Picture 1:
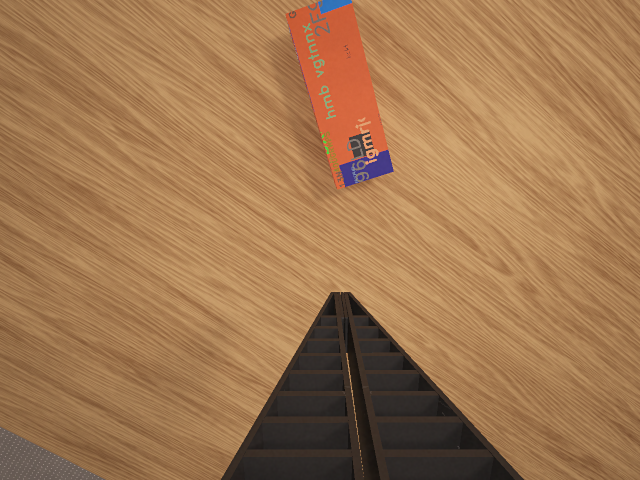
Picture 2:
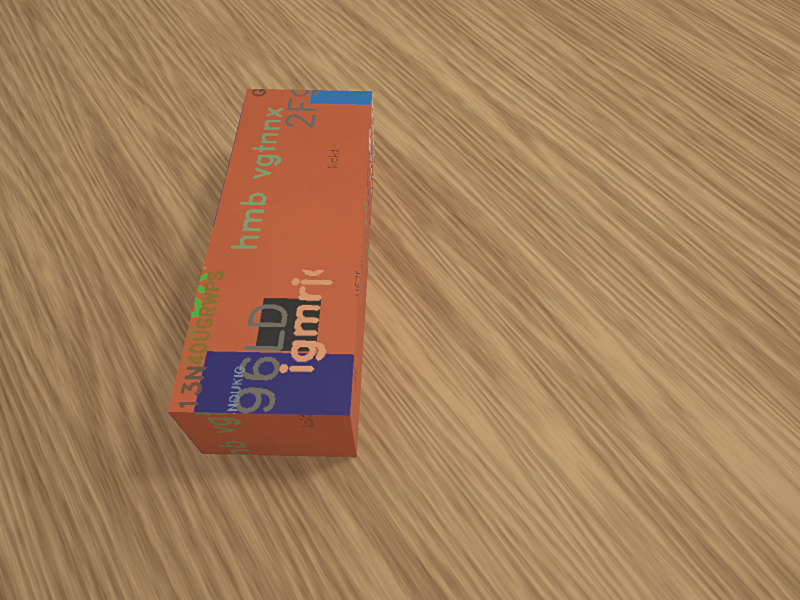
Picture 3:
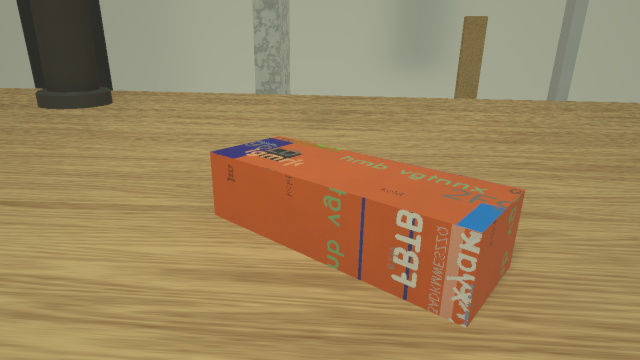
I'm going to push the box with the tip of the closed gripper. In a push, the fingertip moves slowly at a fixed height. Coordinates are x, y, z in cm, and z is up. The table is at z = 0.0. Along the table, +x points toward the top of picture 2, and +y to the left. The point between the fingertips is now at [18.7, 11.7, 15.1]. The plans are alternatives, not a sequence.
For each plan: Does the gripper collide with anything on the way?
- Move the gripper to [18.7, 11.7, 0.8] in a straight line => No
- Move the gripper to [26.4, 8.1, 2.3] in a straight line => Yes
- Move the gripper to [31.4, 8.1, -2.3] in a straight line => Yes
